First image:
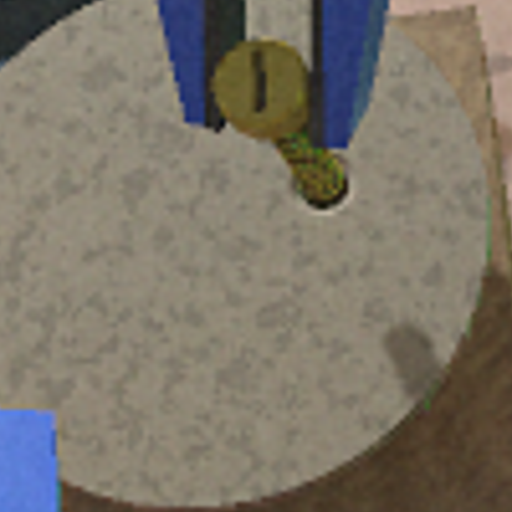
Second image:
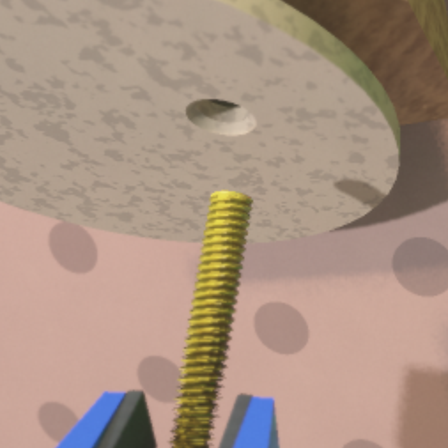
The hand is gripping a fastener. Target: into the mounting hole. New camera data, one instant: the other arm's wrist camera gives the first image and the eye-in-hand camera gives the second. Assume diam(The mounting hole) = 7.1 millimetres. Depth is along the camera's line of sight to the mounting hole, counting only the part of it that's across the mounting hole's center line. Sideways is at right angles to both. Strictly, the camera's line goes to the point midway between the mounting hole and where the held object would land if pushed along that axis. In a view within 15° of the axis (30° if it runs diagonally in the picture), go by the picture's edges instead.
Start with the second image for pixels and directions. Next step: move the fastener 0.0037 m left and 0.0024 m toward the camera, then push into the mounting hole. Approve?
Not yet. Tilt the fastener's back end 5.3° toward the camera, pivoting on its tip. Then make that move, and push it straight in.
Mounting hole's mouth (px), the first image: (323, 183)
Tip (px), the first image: (323, 179)
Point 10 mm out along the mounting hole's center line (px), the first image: (311, 156)
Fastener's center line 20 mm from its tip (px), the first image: (294, 134)
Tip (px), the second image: (232, 197)
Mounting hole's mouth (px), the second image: (221, 117)
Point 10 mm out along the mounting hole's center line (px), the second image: (207, 180)
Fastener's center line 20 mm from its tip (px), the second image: (207, 344)
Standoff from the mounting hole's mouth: 0.0108 m
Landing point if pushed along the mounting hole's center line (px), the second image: (245, 131)
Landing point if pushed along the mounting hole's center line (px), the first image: (335, 208)
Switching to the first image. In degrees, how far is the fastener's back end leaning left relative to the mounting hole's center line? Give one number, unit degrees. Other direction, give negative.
+3.3
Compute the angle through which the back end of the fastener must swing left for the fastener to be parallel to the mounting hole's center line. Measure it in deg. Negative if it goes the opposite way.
-3.3
